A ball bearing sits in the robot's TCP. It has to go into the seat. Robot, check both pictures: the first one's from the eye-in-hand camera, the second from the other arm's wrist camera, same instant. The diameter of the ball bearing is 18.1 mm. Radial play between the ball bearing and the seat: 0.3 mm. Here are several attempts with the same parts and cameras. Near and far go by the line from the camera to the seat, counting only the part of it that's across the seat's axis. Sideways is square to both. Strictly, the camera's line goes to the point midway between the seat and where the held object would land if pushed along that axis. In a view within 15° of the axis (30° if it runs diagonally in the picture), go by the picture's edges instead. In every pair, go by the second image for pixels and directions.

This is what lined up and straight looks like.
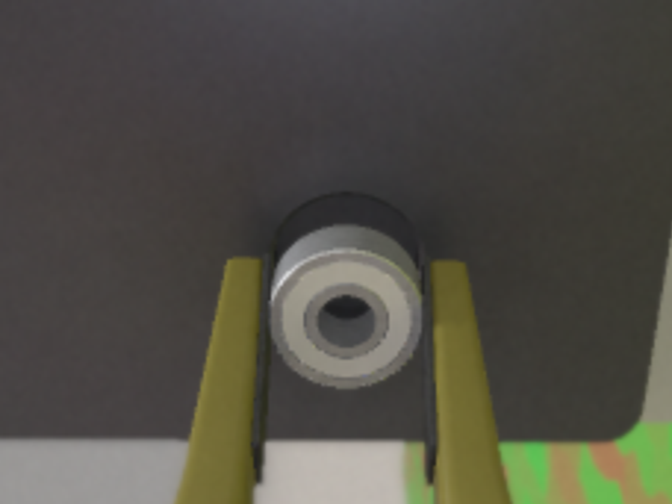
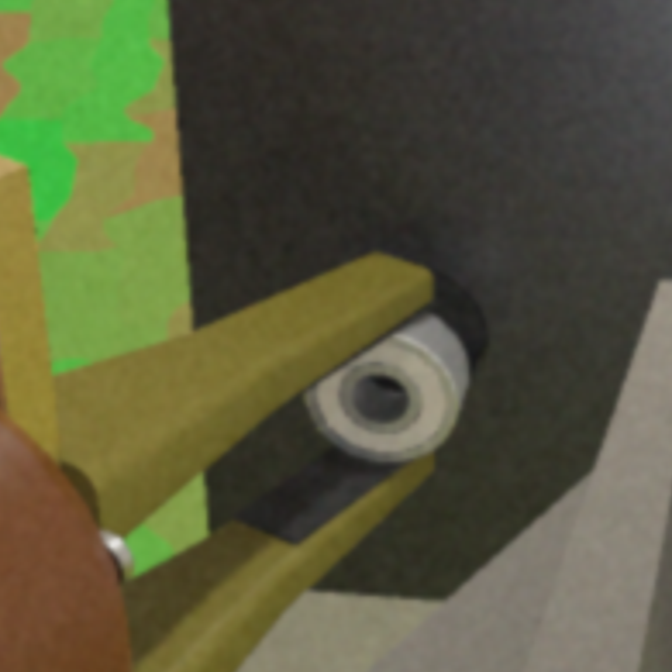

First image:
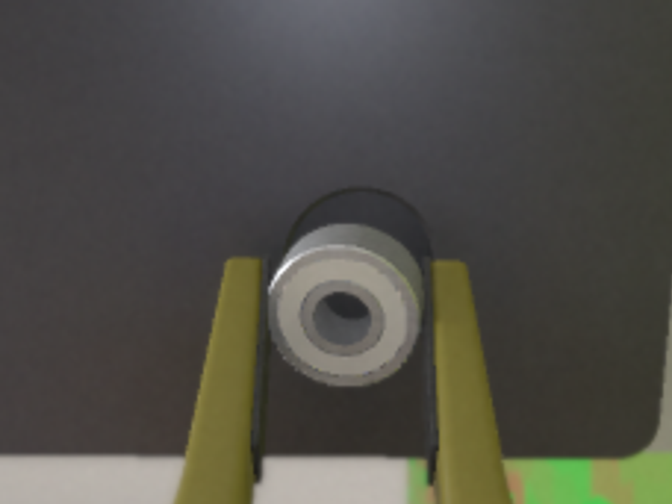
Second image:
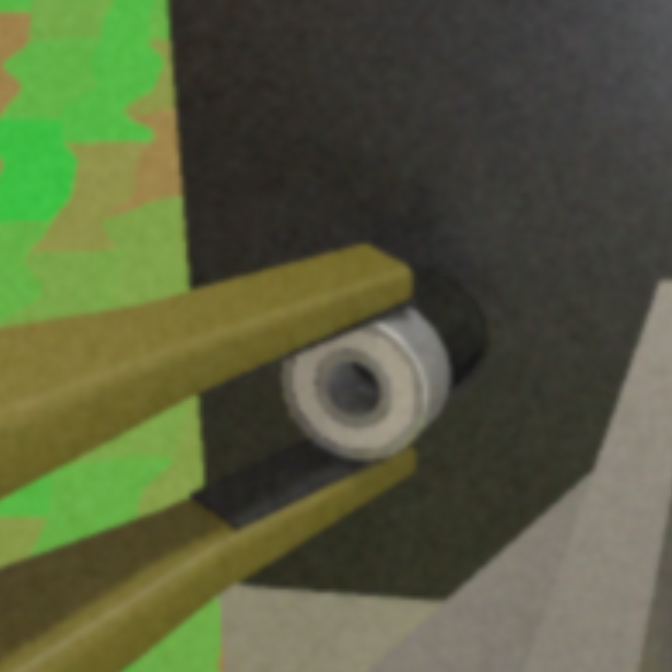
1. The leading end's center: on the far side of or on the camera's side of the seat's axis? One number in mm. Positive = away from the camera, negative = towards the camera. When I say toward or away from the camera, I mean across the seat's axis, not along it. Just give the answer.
-0.6

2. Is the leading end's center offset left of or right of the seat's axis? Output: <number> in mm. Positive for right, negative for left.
-1.8

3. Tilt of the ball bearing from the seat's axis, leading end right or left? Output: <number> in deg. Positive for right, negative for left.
13

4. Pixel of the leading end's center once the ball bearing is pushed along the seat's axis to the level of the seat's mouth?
[396, 325]

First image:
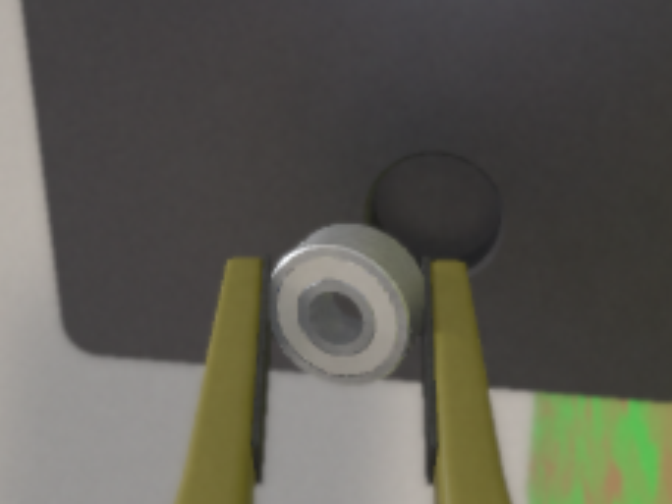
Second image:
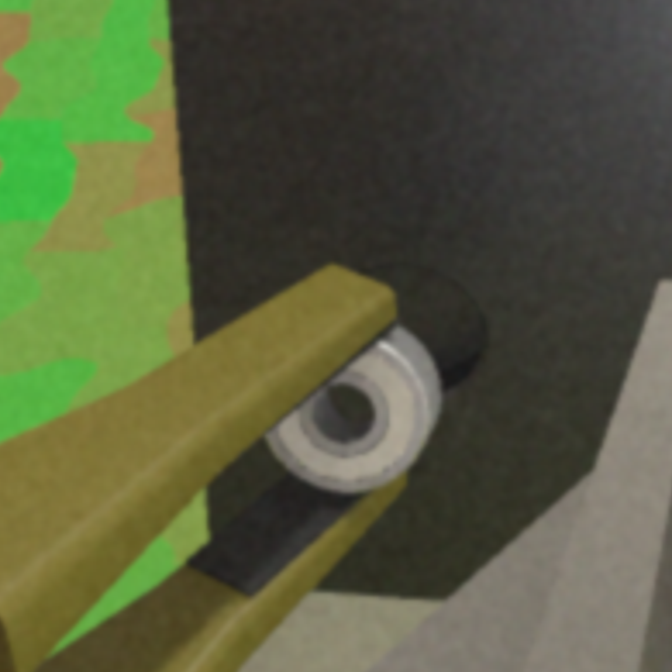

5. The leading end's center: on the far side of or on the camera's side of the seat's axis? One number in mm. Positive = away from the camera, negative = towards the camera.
-6.9

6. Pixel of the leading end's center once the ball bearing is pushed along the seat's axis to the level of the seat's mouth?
[408, 283]

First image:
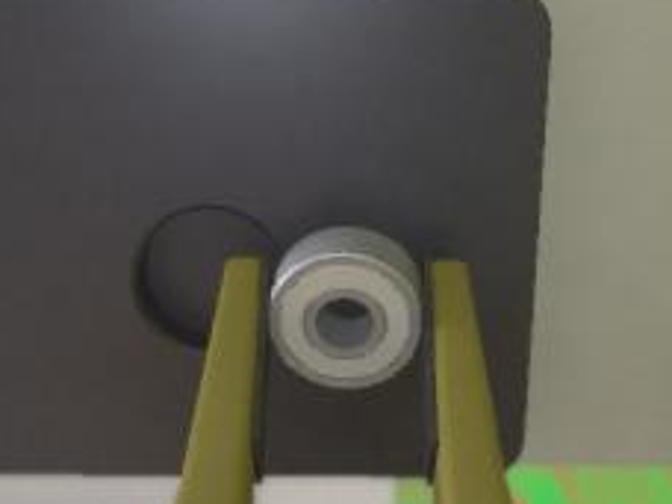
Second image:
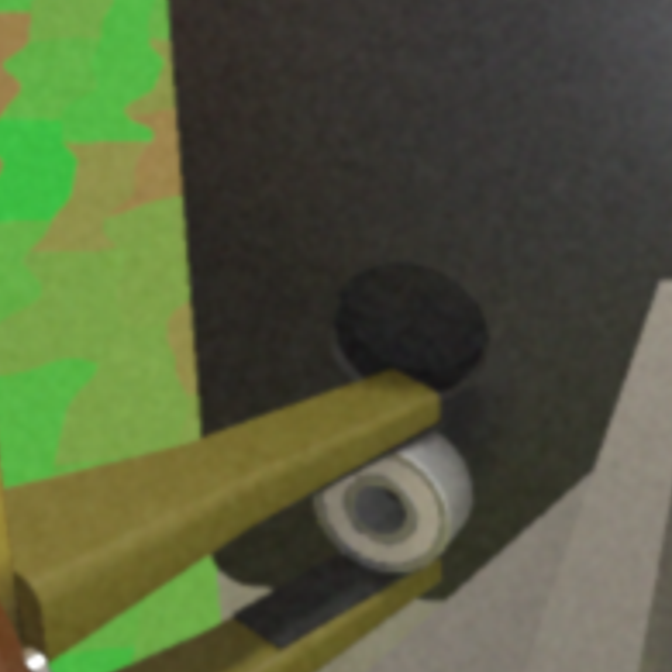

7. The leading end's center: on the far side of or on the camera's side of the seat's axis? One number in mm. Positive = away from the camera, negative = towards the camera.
16.1

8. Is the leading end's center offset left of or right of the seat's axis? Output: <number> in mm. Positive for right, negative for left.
6.4

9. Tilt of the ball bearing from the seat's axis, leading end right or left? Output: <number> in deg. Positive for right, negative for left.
13

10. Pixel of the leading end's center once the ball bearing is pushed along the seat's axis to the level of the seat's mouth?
[415, 452]

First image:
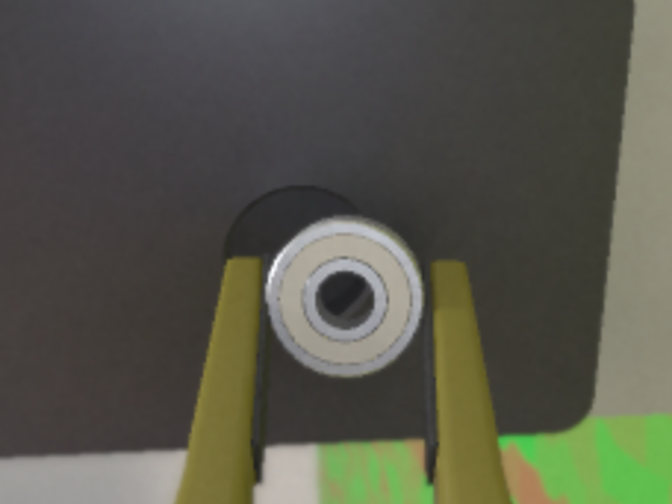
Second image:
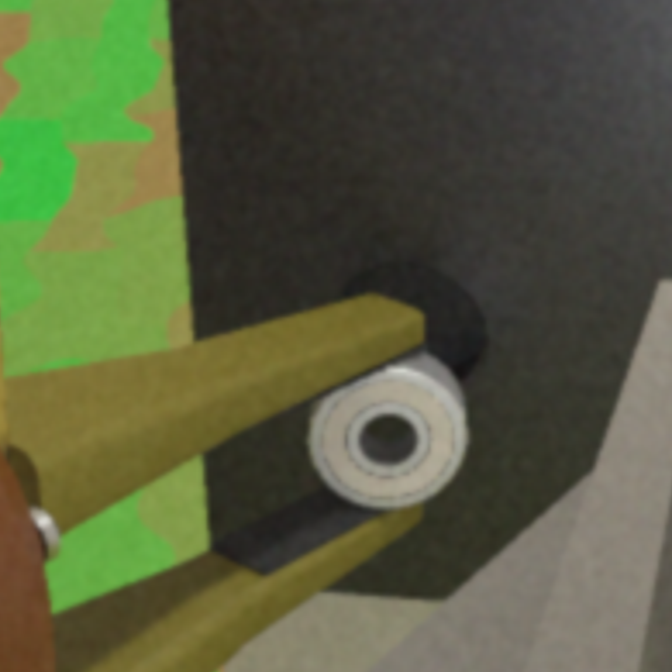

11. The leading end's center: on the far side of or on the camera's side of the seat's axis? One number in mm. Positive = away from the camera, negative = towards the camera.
4.7

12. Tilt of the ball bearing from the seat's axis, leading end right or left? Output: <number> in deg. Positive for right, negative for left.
-9

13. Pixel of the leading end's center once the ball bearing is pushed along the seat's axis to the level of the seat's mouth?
[407, 369]
